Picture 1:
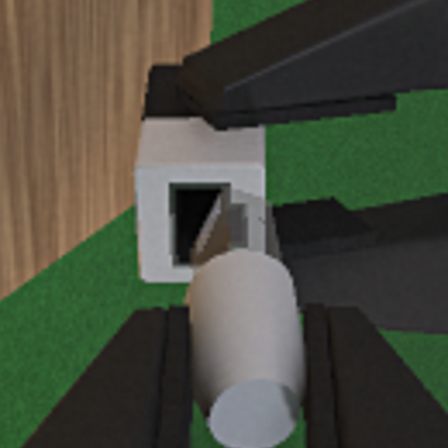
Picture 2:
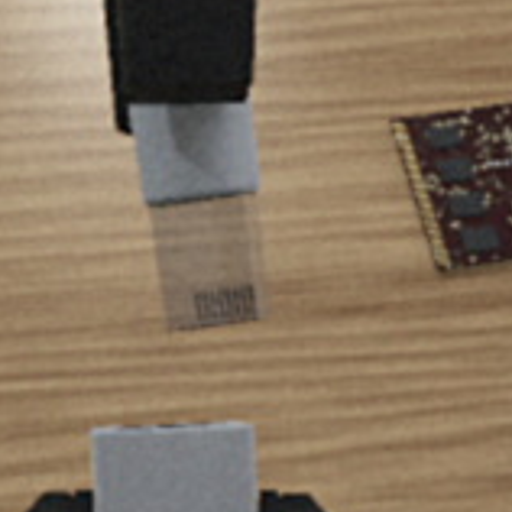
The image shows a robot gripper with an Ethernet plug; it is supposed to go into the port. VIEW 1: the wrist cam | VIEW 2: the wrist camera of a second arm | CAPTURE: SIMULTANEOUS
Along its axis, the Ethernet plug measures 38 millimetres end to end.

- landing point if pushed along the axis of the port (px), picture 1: (230, 184)
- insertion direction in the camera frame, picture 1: [-0.01, -0.53, 0.85]
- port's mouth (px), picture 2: (167, 426)
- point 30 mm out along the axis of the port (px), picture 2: (156, 183)
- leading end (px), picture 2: (220, 323)
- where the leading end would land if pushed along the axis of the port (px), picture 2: (224, 424)
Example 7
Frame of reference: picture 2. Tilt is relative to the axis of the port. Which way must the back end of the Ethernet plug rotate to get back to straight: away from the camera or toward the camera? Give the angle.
Away from the camera, 5°
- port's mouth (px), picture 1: (201, 225)
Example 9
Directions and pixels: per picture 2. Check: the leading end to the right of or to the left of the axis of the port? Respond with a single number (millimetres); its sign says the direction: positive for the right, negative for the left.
7.0
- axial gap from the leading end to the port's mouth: 12.3 mm
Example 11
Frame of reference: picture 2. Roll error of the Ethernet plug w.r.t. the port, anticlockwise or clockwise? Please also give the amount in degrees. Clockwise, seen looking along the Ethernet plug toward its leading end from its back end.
24° clockwise
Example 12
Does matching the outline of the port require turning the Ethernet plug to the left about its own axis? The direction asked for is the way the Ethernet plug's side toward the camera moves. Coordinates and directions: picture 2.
no
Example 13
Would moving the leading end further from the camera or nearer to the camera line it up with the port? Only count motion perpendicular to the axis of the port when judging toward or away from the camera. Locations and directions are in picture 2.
further
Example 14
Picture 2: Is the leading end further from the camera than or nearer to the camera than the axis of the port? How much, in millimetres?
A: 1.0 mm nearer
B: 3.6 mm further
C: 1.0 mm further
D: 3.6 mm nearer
D
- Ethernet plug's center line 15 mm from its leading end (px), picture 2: (202, 199)
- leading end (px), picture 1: (229, 225)
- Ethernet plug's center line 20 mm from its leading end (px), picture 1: (241, 318)
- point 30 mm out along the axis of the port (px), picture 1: (194, 340)
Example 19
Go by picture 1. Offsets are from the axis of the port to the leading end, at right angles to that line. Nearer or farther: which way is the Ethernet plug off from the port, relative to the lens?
Nearer
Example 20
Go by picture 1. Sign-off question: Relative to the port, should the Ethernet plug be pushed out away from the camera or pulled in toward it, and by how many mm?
Out away from the camera, 6.8 mm
